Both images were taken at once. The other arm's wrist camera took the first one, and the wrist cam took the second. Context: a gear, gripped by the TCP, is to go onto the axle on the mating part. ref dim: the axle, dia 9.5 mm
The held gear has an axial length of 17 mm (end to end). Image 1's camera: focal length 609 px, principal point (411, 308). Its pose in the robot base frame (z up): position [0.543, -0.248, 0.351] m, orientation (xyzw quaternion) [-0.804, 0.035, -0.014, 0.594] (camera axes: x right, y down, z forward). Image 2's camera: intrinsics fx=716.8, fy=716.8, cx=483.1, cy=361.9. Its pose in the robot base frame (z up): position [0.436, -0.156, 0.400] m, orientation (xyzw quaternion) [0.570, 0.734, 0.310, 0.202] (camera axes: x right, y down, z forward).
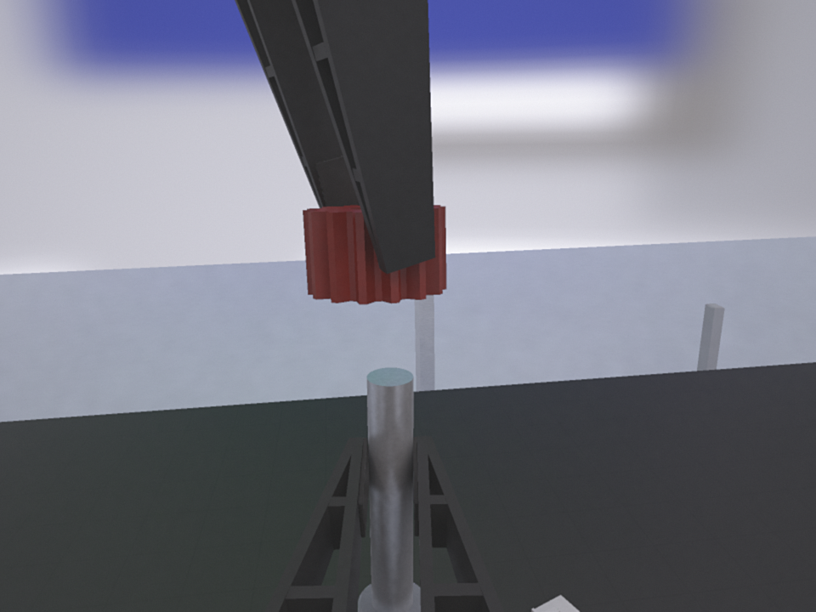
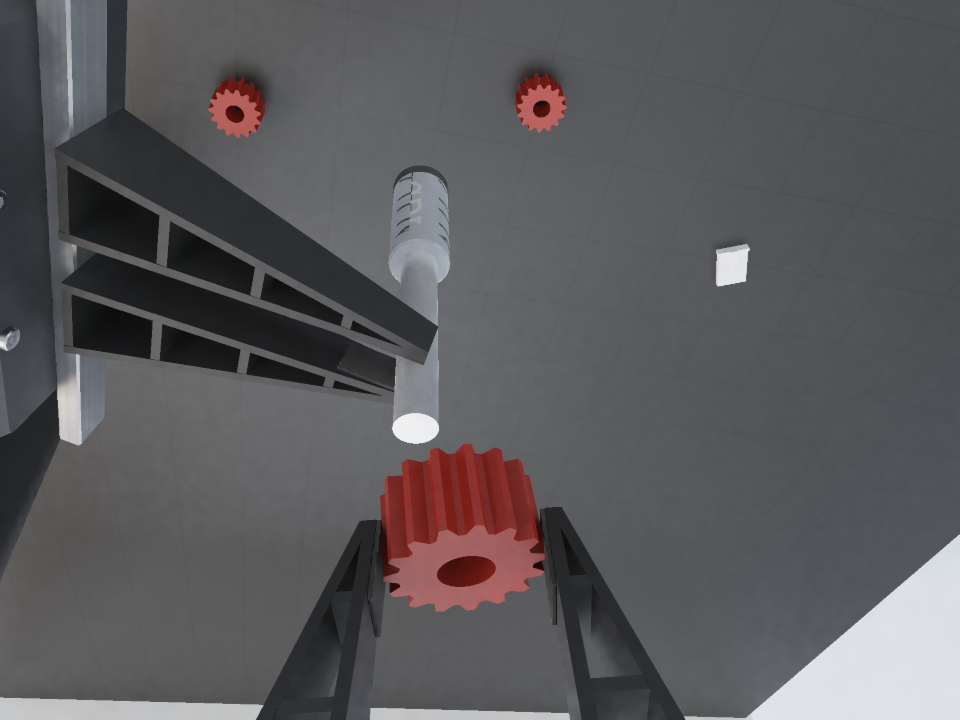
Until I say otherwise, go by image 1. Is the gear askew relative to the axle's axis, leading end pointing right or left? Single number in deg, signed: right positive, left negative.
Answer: +1
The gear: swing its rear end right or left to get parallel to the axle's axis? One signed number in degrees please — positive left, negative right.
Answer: -1
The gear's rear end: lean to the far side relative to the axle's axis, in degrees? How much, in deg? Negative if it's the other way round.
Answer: +5
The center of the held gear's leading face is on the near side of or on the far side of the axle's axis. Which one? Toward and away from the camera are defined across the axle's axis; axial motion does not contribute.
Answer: Far side
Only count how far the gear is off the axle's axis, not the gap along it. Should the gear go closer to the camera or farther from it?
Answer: Closer
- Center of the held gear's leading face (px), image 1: (377, 290)
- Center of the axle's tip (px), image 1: (390, 376)
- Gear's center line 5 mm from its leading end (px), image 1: (376, 266)
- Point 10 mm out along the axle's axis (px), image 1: (389, 330)
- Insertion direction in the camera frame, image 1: [0.00, 0.96, 0.29]
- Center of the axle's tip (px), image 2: (415, 428)
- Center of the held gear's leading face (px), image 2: (455, 492)
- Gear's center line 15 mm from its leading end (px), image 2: (465, 562)
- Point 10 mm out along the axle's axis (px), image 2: (414, 467)
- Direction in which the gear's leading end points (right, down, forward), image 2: [-0.14, -0.70, 0.71]
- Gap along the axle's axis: 16.2 mm
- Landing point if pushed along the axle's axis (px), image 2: (454, 427)
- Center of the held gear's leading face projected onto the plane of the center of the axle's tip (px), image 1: (378, 362)
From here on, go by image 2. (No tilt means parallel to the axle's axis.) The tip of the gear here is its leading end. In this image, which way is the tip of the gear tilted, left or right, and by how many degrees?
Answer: Left, 5 degrees
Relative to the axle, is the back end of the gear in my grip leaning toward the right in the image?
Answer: Yes
